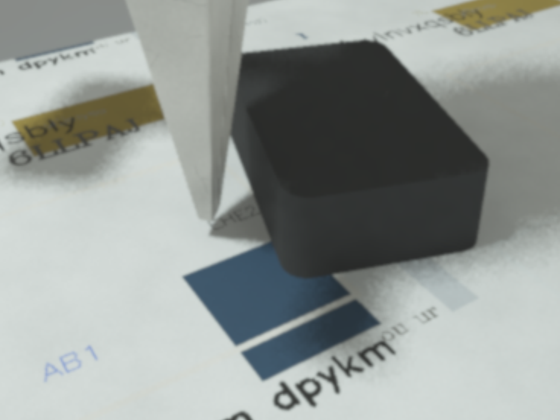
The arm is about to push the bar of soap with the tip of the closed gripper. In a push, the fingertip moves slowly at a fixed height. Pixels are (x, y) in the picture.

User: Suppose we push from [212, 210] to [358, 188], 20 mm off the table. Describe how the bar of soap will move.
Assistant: It slides, and turns counterclockwise by about 20° (seen from above).
